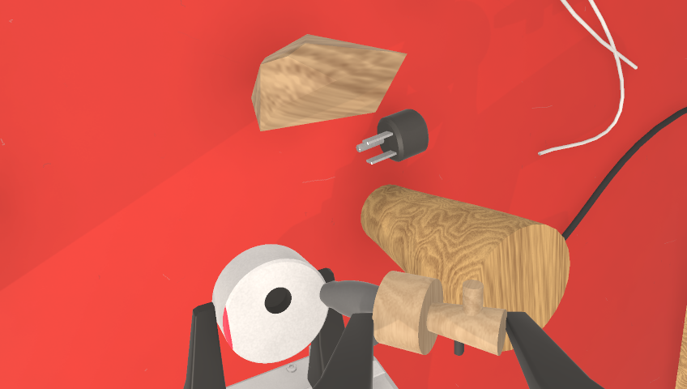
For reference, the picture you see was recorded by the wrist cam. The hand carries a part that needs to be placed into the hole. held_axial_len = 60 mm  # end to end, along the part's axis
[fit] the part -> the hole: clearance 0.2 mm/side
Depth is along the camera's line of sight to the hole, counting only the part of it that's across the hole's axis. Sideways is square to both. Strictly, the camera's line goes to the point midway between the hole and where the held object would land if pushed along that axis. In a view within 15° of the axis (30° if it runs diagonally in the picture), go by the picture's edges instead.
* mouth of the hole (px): (278, 300)
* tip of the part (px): (324, 292)
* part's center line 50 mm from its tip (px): (467, 324)
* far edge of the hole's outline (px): (286, 309)
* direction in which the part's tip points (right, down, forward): [-0.87, -0.09, 0.48]
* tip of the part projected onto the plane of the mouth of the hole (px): (320, 288)
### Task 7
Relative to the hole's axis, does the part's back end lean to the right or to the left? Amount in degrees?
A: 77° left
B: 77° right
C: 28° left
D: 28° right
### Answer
D
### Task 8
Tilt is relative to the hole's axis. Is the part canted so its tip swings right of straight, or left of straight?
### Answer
Left
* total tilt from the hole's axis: 34°
